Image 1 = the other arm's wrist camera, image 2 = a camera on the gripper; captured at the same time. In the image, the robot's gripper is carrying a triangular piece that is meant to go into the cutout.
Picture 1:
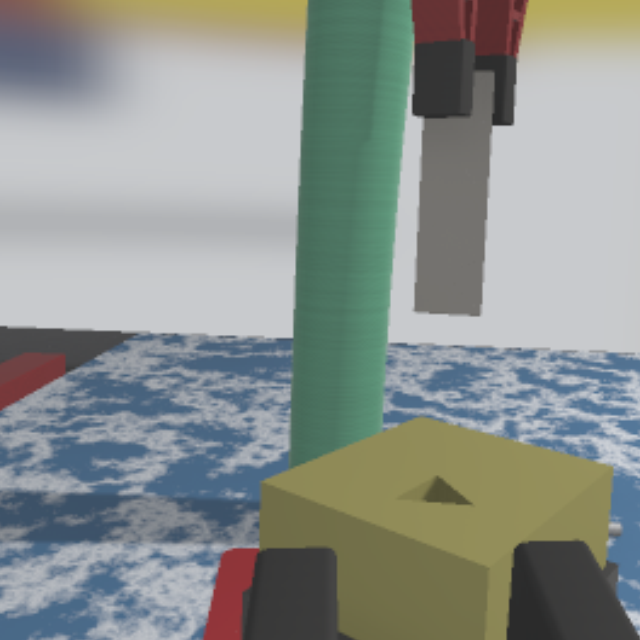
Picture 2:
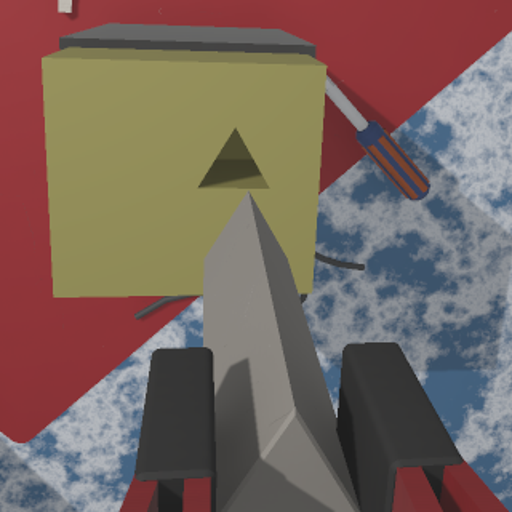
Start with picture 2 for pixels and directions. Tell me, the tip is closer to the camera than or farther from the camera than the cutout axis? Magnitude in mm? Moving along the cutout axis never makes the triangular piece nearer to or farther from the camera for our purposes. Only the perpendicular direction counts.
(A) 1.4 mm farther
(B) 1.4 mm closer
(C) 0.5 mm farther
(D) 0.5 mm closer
B
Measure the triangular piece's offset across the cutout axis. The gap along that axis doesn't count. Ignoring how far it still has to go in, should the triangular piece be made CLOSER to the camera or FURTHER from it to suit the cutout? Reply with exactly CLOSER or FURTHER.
FURTHER
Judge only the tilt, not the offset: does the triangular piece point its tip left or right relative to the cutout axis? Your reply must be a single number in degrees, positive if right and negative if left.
0
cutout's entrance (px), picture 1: (435, 492)
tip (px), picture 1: (447, 311)
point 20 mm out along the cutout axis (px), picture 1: (438, 436)
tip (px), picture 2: (246, 235)
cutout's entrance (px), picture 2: (234, 168)
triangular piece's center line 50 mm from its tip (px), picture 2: (266, 356)
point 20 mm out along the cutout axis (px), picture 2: (237, 186)
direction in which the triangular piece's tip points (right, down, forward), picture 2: [-0.10, -0.23, 0.97]
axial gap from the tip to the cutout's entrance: 63.3 mm
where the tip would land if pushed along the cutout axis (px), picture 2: (234, 164)
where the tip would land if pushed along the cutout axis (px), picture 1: (438, 493)
